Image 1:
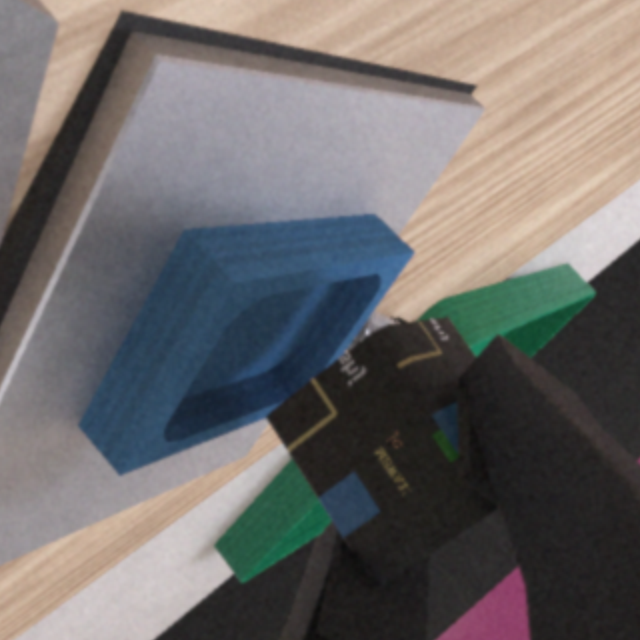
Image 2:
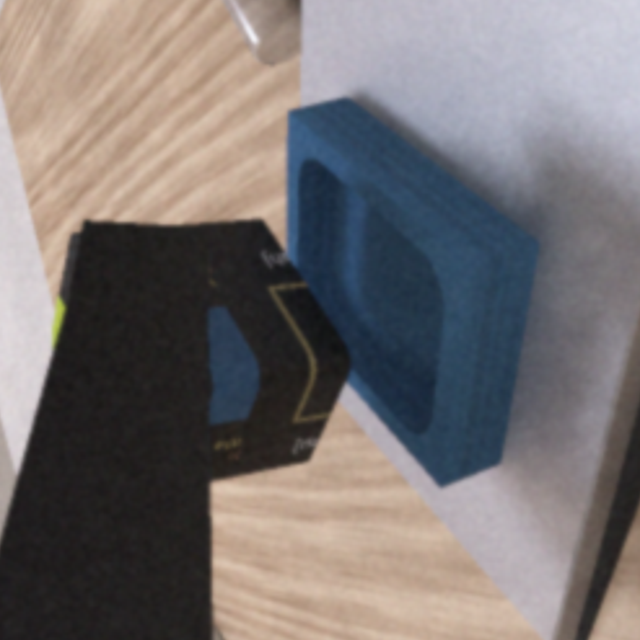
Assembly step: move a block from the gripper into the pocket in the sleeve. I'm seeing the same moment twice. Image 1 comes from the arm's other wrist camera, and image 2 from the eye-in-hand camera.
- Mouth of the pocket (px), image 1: x=280, y=354
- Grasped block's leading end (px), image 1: x=364, y=364
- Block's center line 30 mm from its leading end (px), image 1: x=466, y=516
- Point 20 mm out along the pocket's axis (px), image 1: x=360, y=438
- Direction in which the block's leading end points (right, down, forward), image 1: [-0.56, -0.81, 0.14]
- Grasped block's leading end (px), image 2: x=280, y=339
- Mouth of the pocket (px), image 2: x=361, y=293
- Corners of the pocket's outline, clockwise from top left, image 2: x=298, y=143, x=449, y=274, x=427, y=452, x=296, y=307
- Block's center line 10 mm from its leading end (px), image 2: x=223, y=346
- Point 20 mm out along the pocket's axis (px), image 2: x=244, y=330
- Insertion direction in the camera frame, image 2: [0.89, -0.28, 0.36]
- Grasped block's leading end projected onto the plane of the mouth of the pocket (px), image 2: x=344, y=318
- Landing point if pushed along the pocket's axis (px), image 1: x=318, y=317

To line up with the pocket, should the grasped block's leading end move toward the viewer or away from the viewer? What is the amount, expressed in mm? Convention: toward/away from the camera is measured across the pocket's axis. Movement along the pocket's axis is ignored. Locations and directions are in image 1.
Away, 0.7 mm

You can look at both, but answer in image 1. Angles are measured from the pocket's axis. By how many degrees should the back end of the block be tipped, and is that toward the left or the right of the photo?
10.0°, toward the right.

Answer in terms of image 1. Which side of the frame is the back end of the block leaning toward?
Left

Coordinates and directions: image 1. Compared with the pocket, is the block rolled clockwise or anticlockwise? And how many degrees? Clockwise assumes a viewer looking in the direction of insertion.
Clockwise, 11.1 deg

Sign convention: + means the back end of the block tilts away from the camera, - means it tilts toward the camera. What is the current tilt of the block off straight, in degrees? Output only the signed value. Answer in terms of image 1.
+6.6

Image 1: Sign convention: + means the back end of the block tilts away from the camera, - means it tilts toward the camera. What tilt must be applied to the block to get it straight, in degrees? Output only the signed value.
-6.6
